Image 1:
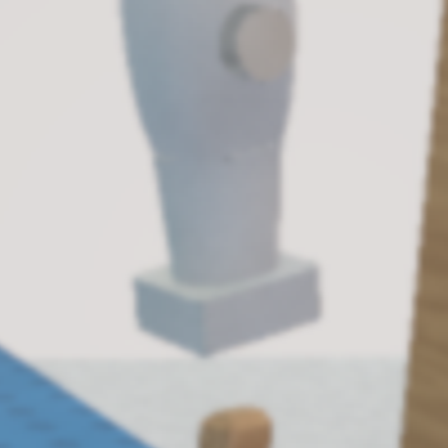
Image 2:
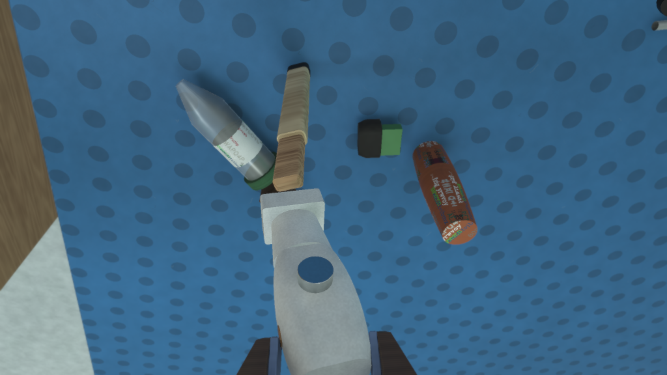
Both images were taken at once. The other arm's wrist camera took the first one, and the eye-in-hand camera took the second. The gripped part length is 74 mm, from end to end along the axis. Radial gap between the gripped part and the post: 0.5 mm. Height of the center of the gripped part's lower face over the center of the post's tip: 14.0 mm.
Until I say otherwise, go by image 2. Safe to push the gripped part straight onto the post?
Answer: Not yet. Swing the gripped part's rear end 12° left and 5° away from the camera, pivoting on its leading end. Roll it 18° counterclockwise, as seen from its rear end. Shift the gripped part 2.2 mm left and 1.1 mm towards the camera. Then slide it straight on.

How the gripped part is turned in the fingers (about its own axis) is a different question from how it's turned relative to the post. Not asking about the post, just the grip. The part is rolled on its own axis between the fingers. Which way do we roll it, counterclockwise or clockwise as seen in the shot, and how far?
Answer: Counterclockwise, 5°

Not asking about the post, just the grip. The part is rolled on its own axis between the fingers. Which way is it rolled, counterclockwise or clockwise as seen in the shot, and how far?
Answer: Clockwise, 5°

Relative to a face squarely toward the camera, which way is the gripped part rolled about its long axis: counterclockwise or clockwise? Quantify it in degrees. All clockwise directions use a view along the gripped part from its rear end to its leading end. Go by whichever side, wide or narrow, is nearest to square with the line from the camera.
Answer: clockwise, 11°
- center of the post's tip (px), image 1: x=237, y=410
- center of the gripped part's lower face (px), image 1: x=229, y=324
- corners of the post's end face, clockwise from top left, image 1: x=211, y=411, x=244, y=404, x=263, y=408, x=231, y=416
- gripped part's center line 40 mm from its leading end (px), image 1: x=213, y=79
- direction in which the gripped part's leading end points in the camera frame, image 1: [0.05, 0.94, 0.34]
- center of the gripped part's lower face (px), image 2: x=290, y=209
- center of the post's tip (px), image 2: x=287, y=185
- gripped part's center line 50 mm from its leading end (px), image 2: x=316, y=306
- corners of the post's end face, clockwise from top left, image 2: x=276, y=184, x=296, y=180, x=298, y=186, x=279, y=191
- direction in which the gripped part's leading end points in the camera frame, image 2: [-0.27, -0.58, 0.77]
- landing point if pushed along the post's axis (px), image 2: x=292, y=188
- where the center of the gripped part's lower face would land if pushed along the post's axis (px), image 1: x=223, y=409

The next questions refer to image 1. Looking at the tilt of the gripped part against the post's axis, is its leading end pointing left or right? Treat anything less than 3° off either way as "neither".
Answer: right

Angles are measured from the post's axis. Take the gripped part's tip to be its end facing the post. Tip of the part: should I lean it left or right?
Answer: Left.
